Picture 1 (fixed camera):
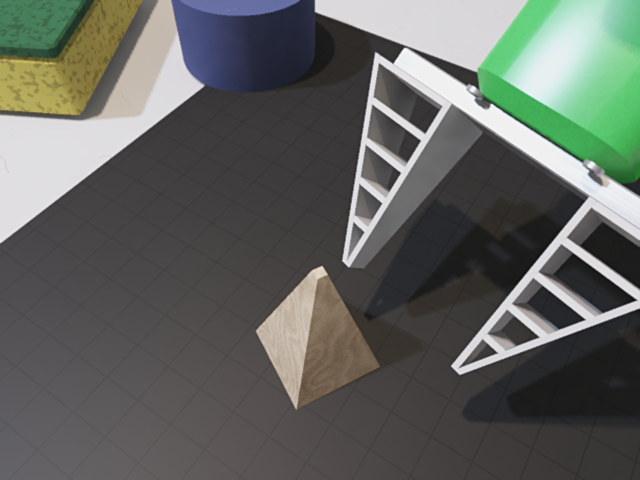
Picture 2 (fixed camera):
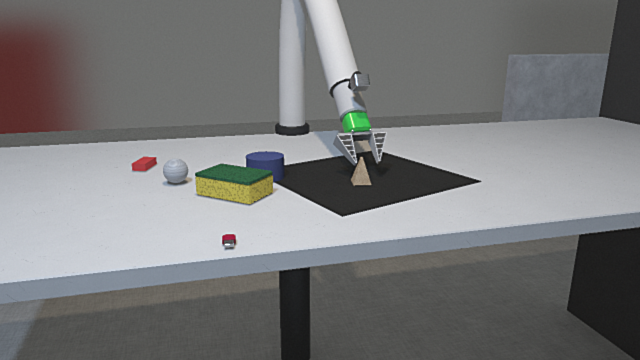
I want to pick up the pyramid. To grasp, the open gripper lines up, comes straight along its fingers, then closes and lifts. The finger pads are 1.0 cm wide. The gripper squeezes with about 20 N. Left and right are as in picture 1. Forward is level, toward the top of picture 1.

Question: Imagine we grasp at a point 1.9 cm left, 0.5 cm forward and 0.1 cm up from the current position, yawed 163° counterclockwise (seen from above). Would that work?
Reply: Yes
